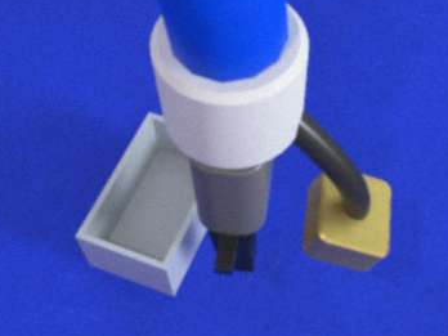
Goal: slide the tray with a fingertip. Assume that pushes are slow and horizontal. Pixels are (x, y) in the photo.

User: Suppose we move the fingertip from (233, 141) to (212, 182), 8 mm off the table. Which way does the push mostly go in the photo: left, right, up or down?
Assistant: down

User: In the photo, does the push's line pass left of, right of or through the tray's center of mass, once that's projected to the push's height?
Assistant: Right of it

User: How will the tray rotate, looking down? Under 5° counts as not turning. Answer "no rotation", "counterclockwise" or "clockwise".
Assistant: clockwise
